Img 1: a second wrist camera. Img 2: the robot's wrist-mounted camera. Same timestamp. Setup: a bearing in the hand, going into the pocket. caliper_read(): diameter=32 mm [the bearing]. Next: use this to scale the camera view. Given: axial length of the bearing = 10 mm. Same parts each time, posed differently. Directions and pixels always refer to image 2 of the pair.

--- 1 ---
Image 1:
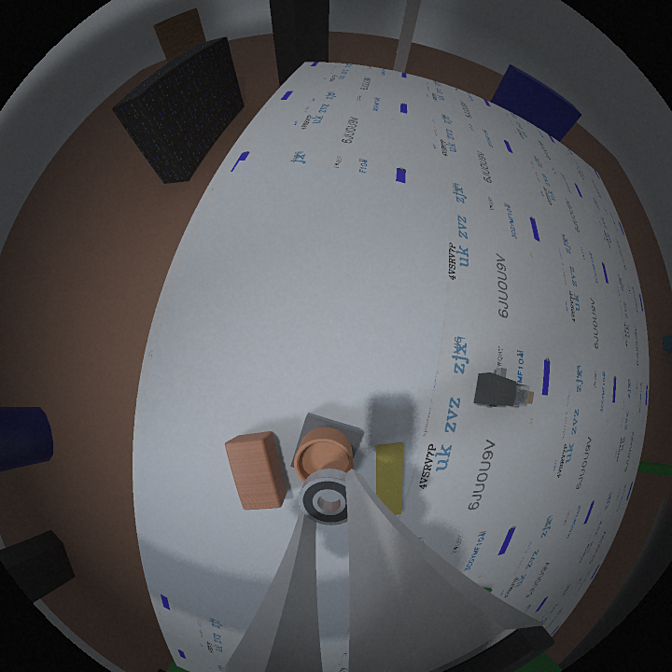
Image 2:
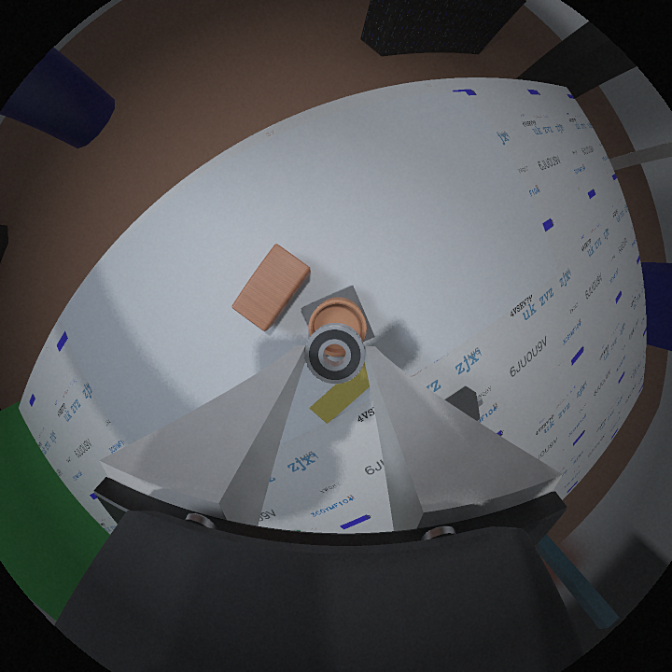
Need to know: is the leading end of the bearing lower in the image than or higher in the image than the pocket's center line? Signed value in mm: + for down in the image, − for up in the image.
7.4
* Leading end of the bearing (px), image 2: (335, 351)
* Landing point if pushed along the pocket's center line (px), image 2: (336, 340)

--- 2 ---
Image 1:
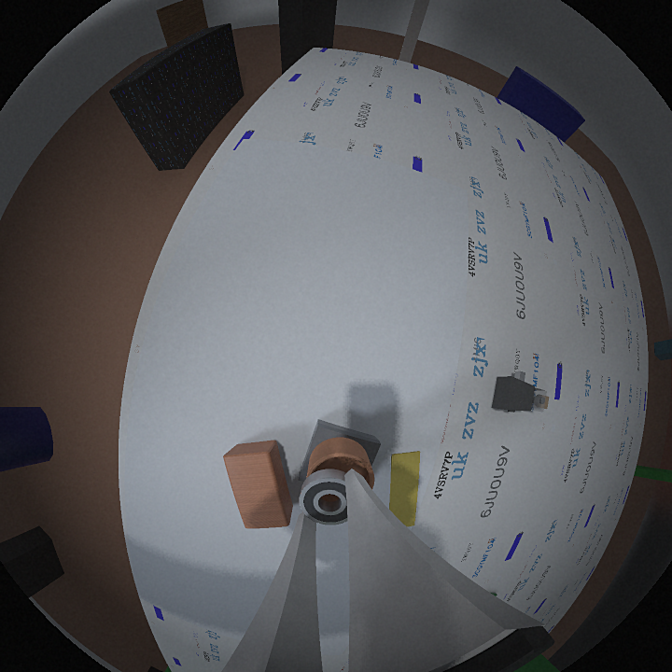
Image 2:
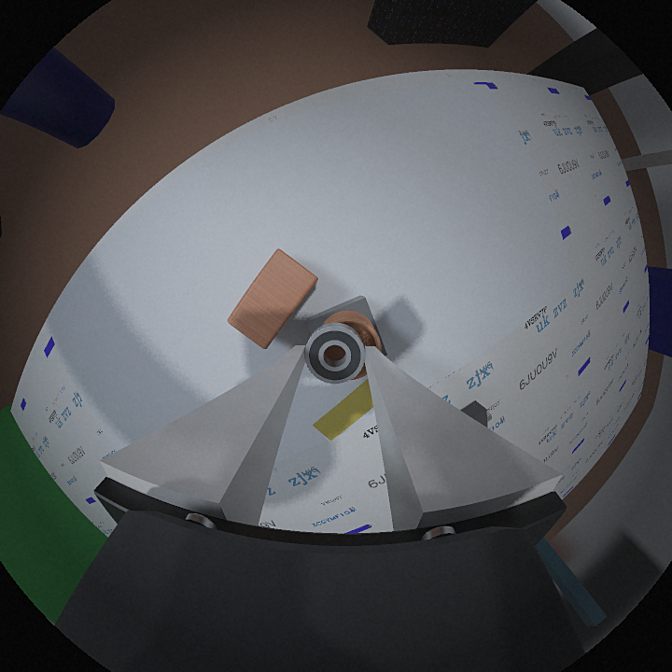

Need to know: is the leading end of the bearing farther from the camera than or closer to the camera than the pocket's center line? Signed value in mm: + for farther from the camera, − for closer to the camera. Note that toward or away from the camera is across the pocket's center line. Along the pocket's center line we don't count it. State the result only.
-1.3
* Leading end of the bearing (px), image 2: (335, 350)
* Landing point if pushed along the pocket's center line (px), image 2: (335, 348)

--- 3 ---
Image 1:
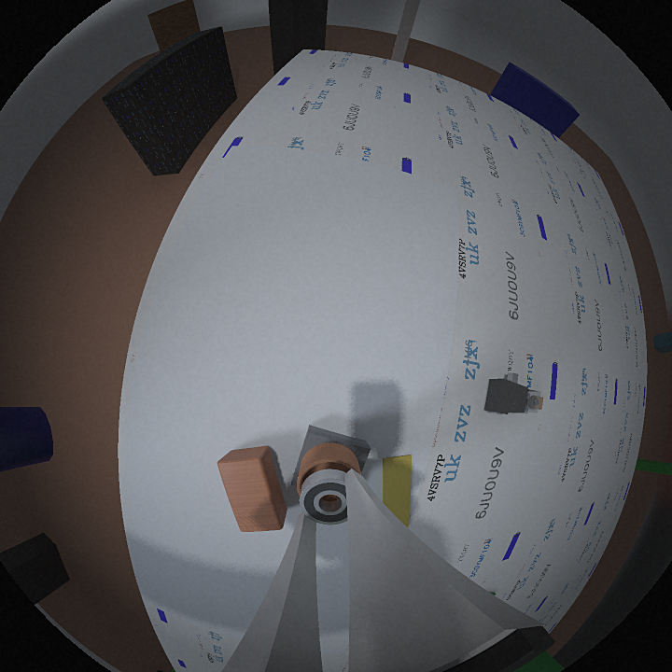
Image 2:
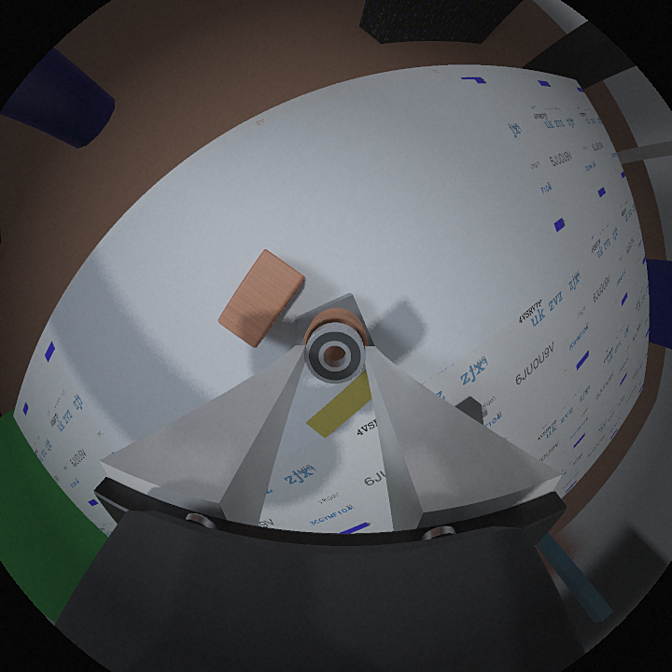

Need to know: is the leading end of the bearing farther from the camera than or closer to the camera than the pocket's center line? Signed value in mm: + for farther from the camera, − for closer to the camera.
0.0
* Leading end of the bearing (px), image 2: (335, 350)
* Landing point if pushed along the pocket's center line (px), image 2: (335, 347)

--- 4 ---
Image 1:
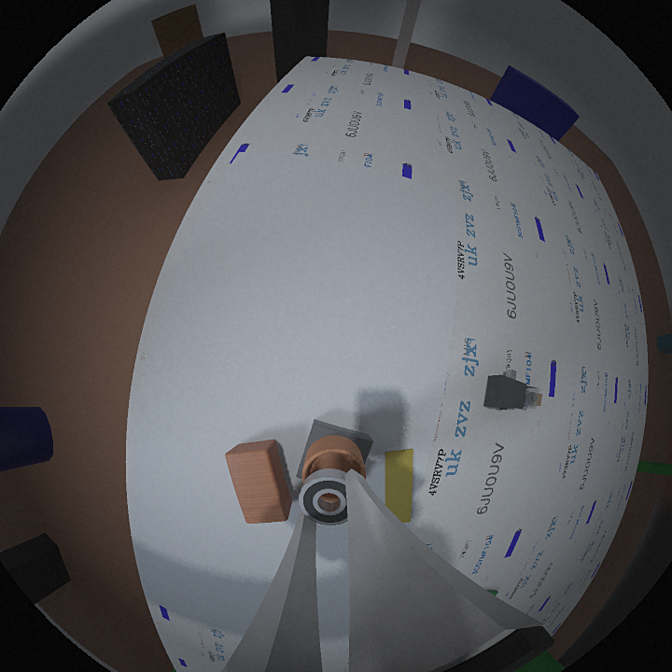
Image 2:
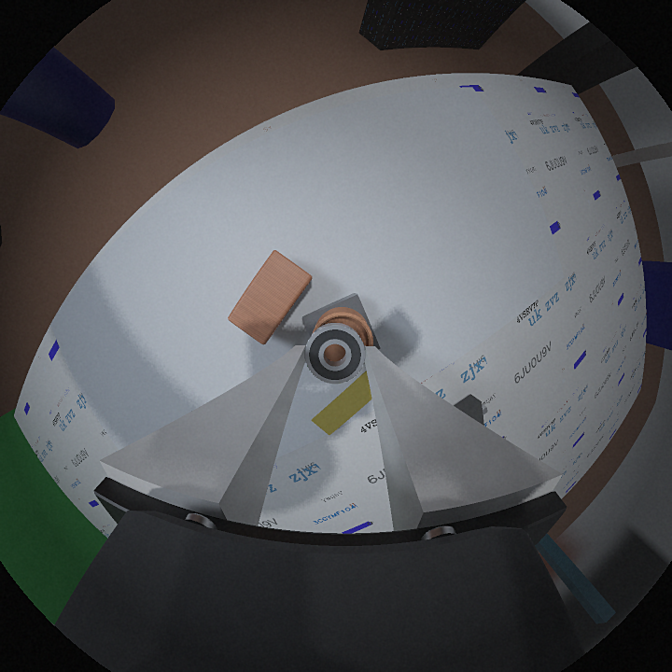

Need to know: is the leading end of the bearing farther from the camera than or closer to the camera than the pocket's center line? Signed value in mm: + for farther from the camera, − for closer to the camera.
0.7
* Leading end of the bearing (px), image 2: (335, 351)
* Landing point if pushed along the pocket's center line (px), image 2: (335, 344)

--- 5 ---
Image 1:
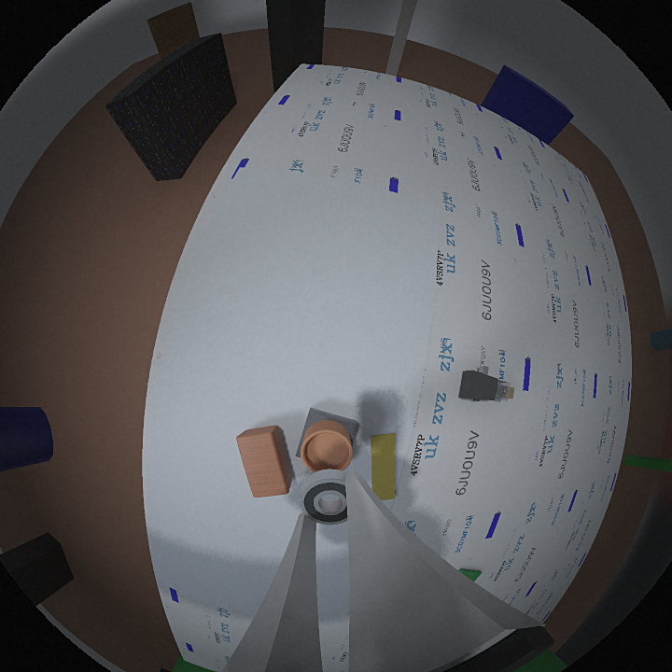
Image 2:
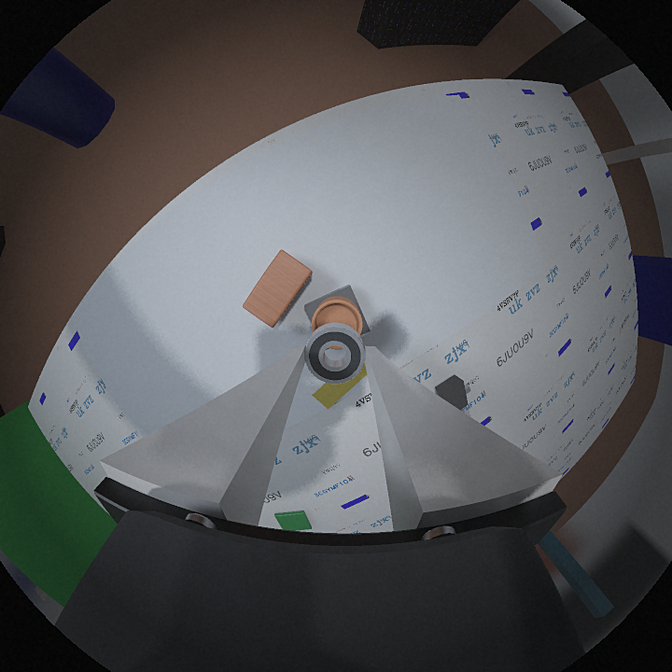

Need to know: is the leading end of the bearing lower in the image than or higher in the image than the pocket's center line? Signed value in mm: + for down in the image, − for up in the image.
2.9
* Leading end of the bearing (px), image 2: (335, 350)
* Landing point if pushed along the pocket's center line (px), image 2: (336, 329)
